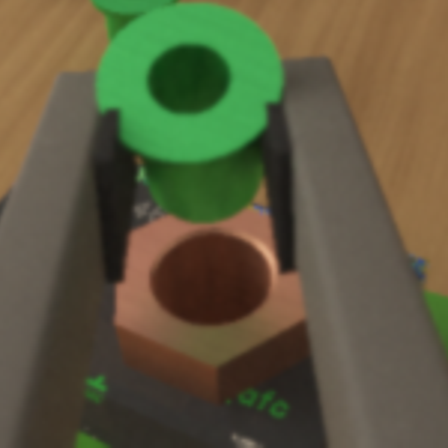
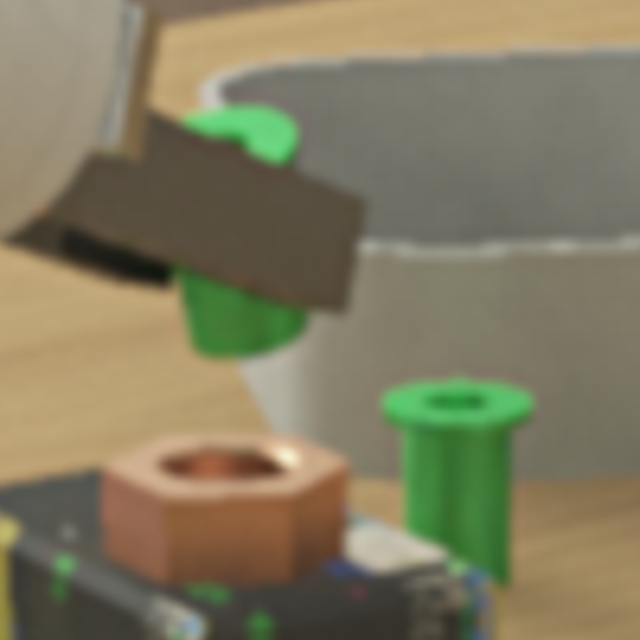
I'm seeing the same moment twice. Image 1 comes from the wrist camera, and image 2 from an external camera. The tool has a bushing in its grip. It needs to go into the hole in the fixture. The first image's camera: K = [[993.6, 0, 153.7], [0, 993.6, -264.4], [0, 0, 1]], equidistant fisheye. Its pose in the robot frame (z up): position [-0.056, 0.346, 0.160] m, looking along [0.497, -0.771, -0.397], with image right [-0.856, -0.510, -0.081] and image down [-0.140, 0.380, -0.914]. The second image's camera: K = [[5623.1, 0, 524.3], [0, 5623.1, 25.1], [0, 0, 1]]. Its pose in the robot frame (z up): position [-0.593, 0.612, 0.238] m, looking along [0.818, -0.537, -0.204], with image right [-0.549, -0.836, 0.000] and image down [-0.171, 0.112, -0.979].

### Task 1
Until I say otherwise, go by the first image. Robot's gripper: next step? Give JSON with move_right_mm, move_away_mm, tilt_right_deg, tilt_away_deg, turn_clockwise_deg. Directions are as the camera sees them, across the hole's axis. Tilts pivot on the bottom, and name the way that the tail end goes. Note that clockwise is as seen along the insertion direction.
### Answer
{"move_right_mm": 0.0, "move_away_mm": -6.4, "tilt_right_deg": 2, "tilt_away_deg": 17, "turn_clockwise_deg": 0}
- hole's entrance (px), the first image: (212, 275)
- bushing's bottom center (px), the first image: (205, 171)
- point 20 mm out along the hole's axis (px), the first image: (206, 185)
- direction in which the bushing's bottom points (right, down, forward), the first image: [0.11, 0.76, 0.65]
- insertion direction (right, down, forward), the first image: [0.08, 0.91, 0.40]
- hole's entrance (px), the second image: (226, 463)
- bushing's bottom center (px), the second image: (249, 330)
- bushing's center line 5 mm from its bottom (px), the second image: (241, 295)
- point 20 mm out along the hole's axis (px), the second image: (224, 307)
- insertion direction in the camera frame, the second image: [0.00, 0.98, 0.20]
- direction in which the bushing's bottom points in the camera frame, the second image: [0.16, 0.89, 0.44]
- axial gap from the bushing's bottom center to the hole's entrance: 15.5 mm
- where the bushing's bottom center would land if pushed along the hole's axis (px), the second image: (250, 450)
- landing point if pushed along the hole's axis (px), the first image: (210, 240)
